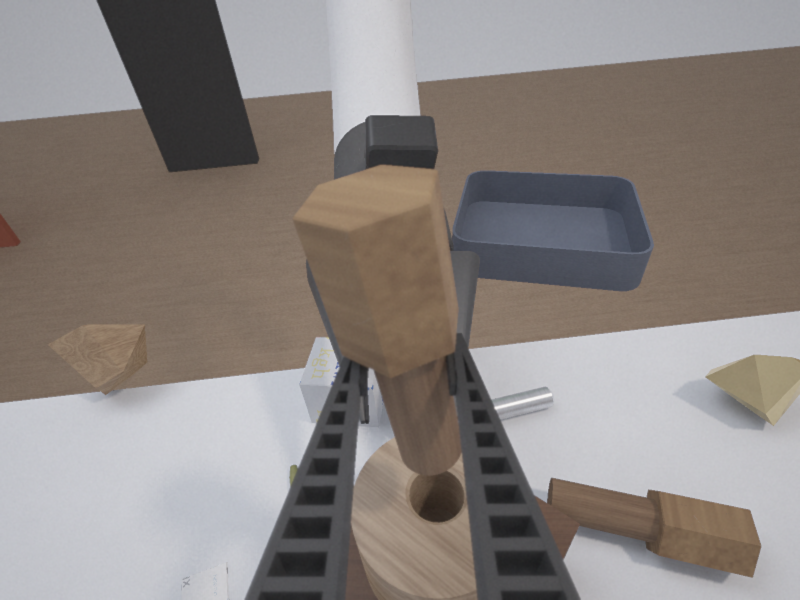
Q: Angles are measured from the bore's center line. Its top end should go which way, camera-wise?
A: Toward the camera.

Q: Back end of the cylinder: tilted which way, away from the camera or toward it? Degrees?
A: Away from the camera, 5°

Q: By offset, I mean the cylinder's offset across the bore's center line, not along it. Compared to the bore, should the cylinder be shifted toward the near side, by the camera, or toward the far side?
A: Toward the far side, 2.8 mm.

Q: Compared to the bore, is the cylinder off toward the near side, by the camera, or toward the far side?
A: Toward the near side, 2.8 mm.

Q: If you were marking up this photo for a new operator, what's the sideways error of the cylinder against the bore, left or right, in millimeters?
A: Left, 1.7 mm

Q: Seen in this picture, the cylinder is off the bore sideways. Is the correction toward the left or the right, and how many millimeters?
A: Toward the right, 1.7 mm

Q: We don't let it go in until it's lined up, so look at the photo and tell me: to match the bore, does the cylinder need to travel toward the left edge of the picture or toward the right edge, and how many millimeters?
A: Toward the right edge, 1.7 mm

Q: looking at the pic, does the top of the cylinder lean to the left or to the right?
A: left
